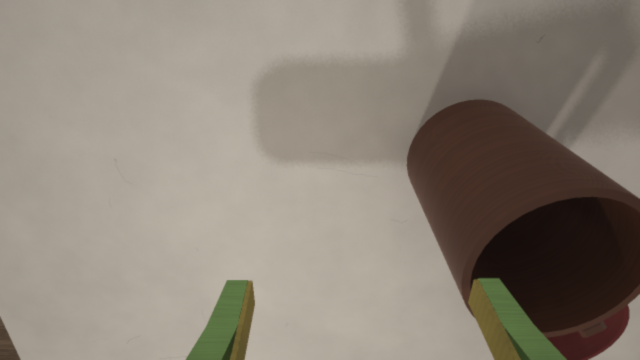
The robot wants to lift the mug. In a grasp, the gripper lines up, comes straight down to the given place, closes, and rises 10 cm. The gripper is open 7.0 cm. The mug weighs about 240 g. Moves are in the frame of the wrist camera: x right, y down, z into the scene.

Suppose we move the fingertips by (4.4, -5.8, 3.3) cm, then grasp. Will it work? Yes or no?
No

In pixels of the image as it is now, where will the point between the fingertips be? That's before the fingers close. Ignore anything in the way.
(460, 125)

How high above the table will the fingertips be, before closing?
7.0 cm
